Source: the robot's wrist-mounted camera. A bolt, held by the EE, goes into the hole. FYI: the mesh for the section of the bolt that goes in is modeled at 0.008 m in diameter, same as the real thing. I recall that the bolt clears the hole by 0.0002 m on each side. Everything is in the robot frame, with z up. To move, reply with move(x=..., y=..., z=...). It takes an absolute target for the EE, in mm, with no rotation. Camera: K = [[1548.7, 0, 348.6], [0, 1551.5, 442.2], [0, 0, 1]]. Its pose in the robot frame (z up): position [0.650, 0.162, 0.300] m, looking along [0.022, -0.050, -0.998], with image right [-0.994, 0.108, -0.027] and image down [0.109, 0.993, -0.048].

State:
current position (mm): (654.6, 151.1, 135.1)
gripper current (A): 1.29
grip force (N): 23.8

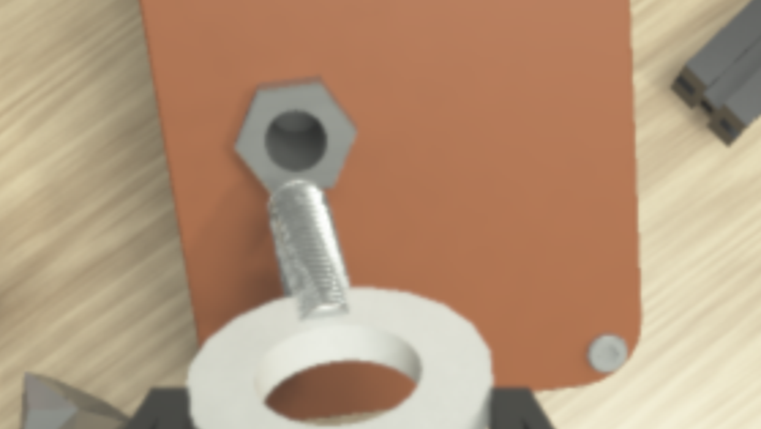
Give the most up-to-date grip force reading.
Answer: 23.8 N

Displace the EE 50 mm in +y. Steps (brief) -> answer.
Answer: Now at (654.6, 151.1, 135.1)
Move by (0.0, 50.0, 0.0)
x: 654.6 + 0.0 = 654.6
y: 151.1 + 50.0 = 201.1
z: 135.1 + 0.0 = 135.1
So: move(x=654.6, y=201.1, z=135.1)
